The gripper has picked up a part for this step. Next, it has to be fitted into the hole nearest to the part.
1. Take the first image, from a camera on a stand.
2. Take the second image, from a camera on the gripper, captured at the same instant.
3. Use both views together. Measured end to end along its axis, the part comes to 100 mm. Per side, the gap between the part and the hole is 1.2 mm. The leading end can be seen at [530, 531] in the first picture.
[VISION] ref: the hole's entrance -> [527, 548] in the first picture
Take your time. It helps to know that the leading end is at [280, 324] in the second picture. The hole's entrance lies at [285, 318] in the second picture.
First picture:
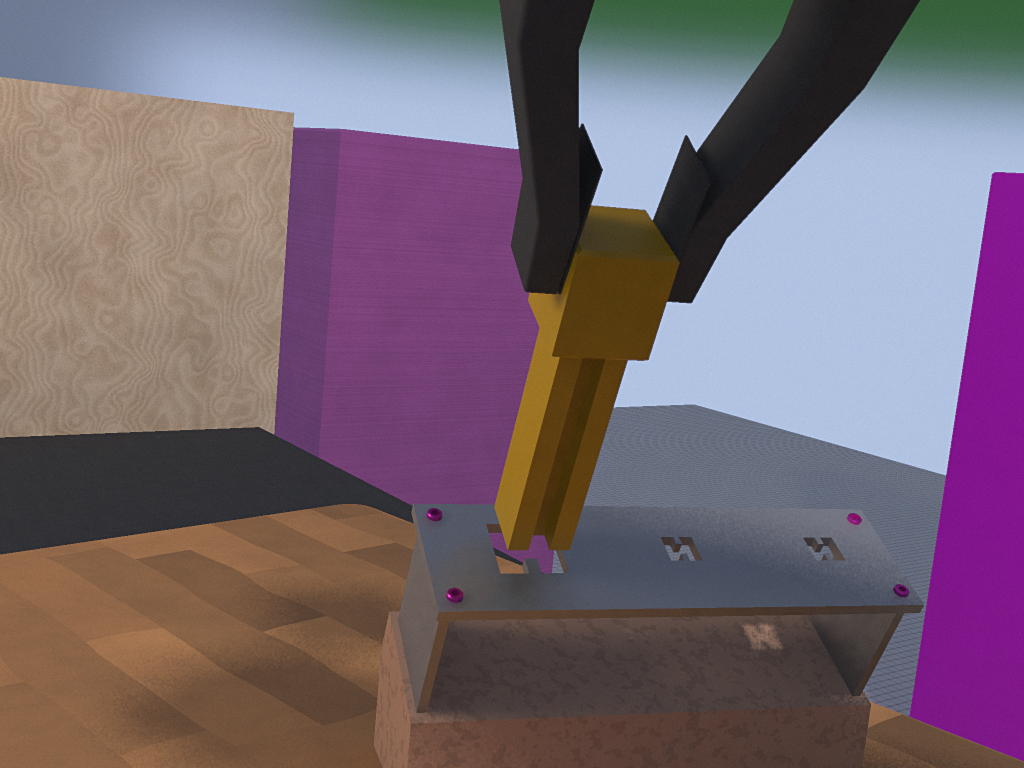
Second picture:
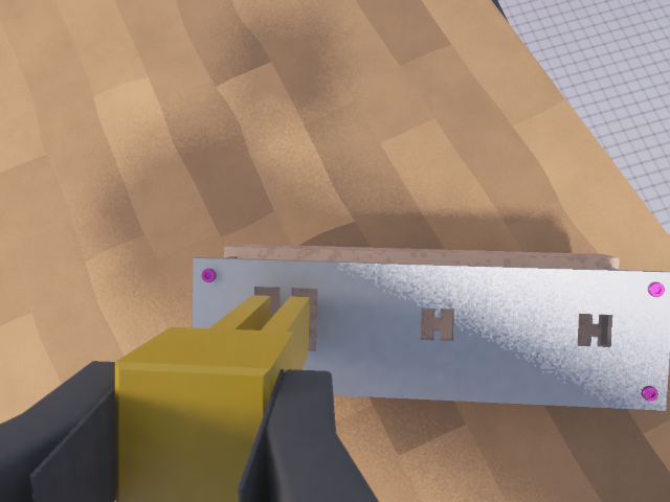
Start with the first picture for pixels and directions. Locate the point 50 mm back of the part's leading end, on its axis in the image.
[569, 392]

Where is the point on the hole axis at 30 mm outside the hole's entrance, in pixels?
[549, 469]

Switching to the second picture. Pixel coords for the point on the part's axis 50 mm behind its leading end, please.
[249, 365]

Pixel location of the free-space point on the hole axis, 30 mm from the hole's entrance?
[271, 339]

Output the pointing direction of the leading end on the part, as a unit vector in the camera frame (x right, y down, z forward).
[0.09, -0.07, 0.99]

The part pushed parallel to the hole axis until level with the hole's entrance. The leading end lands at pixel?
[283, 320]

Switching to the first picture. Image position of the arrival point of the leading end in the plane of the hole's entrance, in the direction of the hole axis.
[525, 549]

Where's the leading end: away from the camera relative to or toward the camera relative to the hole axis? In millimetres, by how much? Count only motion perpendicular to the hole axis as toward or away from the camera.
Toward, 0.6 mm

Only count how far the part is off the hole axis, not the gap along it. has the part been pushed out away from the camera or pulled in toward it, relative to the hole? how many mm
pulled in toward the camera, 0.6 mm

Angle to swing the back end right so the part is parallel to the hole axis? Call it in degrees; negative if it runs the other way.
0

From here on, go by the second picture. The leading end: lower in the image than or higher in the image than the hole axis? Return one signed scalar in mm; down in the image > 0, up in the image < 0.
0.4
